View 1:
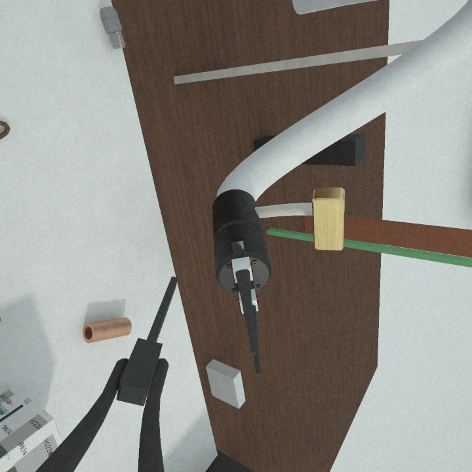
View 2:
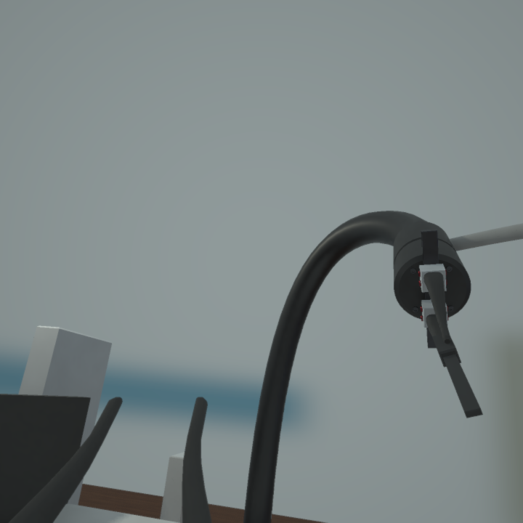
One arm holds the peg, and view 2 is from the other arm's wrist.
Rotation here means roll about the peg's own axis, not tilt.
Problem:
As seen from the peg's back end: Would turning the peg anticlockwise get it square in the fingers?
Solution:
yes
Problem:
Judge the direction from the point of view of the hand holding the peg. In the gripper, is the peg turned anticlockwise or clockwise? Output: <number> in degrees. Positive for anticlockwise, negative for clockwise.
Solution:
-15.5
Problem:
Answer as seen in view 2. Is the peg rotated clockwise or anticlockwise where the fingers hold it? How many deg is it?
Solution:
anticlockwise, 15.5°
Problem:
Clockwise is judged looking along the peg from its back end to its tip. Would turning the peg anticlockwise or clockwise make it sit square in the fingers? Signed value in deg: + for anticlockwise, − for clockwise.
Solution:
15.5
